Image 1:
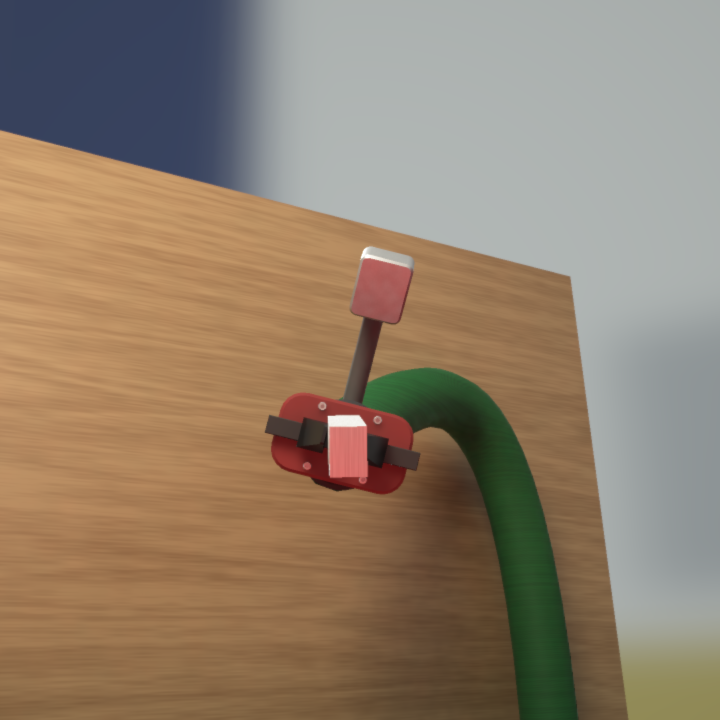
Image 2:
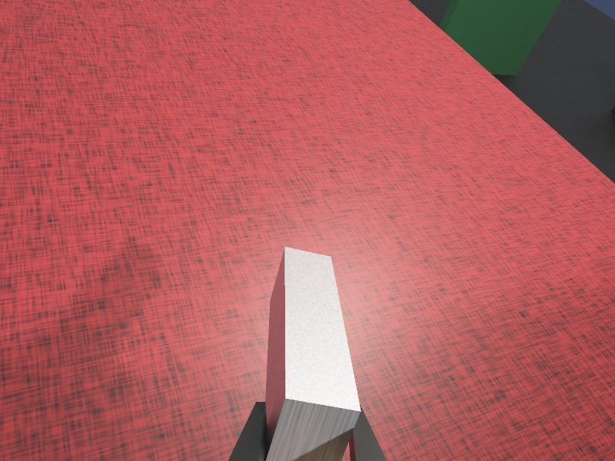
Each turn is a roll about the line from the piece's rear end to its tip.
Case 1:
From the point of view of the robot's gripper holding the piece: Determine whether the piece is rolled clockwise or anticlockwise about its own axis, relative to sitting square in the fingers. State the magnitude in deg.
15 degrees clockwise
